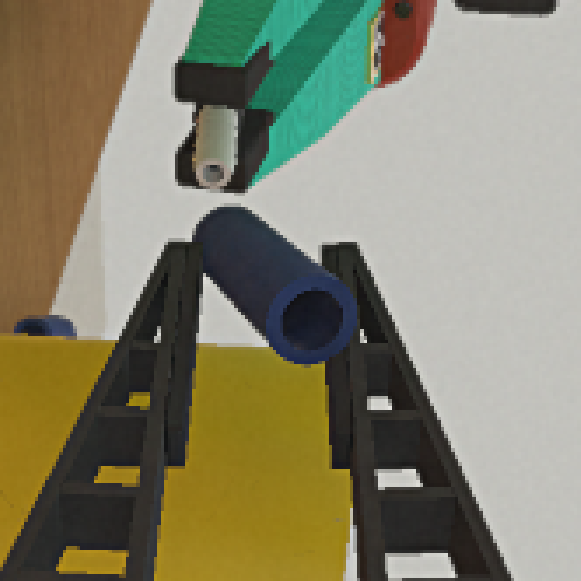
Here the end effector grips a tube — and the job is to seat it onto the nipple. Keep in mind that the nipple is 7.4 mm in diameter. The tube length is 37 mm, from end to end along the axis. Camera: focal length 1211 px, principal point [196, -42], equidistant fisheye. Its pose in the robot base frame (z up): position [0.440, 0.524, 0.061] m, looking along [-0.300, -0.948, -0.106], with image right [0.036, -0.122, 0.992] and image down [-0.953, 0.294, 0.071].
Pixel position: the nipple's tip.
[213, 173]

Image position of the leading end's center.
[228, 241]

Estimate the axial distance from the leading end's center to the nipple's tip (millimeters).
27.0 mm

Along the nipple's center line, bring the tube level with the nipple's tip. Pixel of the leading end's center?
[233, 158]

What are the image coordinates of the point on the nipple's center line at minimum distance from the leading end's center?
[205, 257]

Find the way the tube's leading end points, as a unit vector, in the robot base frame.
[-0.27, -0.90, -0.34]

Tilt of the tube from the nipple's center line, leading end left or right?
Left

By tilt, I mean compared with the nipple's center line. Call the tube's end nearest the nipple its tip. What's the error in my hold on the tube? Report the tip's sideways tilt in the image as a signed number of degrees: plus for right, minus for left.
-16°

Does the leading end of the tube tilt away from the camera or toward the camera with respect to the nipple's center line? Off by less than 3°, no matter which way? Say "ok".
Away

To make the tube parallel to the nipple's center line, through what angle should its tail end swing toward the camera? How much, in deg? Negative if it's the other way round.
-17

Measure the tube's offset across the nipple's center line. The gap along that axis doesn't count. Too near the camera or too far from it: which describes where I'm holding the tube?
Too near the camera.

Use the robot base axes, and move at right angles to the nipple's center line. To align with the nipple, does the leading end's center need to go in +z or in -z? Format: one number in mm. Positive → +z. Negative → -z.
-3.2

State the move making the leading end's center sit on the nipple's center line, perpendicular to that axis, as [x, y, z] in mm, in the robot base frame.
[-3.0, 0.2, -3.2]

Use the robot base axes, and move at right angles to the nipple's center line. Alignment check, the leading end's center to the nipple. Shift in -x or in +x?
-x

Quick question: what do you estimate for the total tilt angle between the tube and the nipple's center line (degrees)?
23°
